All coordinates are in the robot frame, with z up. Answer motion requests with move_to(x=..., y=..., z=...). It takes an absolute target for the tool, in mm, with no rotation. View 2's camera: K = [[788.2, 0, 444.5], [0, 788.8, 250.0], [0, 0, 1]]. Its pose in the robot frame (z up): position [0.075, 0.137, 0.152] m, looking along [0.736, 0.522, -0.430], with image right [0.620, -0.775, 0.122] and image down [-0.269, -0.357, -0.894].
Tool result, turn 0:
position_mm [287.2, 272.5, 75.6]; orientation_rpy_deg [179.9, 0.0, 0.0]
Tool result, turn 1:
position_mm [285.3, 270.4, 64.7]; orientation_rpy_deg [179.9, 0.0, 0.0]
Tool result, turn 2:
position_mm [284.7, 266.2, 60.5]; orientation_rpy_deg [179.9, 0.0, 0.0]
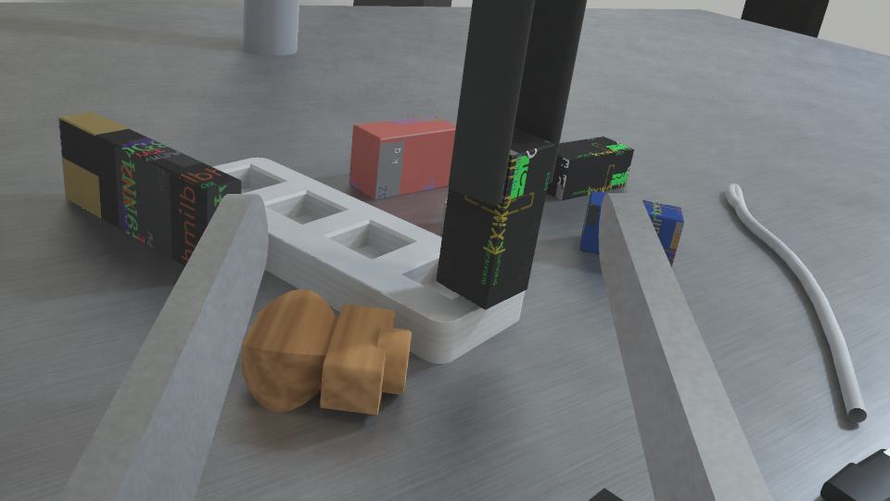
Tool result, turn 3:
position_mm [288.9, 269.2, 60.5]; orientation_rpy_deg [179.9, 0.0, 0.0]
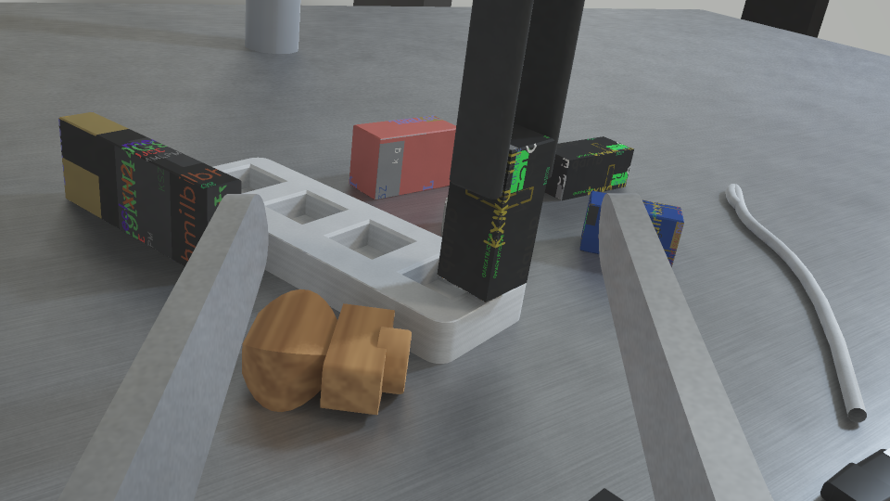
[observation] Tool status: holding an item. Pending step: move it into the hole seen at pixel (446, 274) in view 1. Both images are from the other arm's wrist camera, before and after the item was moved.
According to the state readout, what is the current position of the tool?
[288.9, 269.2, 60.5]
